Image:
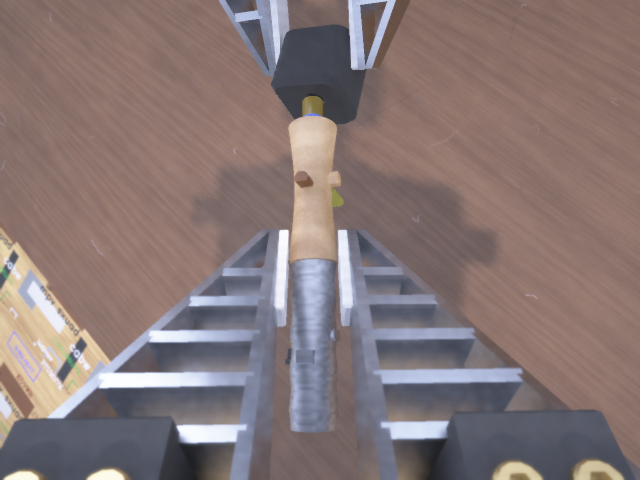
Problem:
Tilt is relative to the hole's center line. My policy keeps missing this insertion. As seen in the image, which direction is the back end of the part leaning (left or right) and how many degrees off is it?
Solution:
Right, 13 degrees
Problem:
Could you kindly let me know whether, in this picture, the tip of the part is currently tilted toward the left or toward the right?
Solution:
The tip is tilted toward the left.
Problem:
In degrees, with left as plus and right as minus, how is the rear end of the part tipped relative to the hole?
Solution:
-13°
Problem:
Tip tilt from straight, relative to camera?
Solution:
2° away from the camera.
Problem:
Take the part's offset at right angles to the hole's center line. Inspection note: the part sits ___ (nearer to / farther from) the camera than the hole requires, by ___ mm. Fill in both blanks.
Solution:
Nearer to, 7.4 mm
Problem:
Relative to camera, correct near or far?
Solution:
Far
